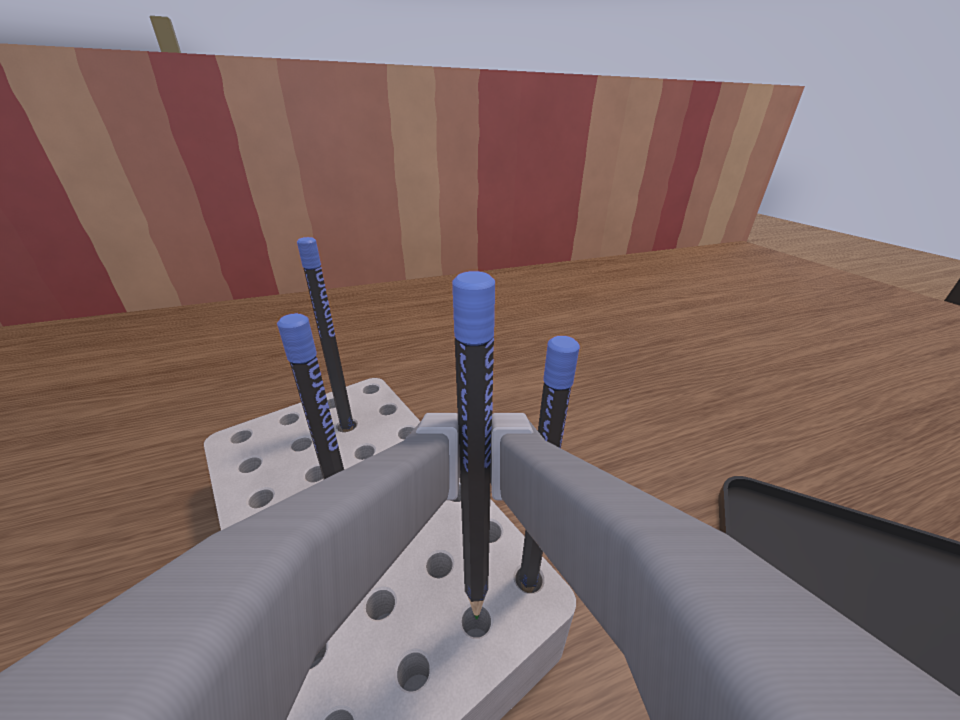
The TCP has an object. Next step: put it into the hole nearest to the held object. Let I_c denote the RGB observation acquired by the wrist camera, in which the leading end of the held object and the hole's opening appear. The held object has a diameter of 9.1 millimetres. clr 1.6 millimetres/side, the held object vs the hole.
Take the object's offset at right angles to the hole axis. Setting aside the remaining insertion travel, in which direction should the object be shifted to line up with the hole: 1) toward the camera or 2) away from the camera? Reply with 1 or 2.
2

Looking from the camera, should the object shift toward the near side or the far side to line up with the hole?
Far side

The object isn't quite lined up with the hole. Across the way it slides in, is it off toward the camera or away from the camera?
toward
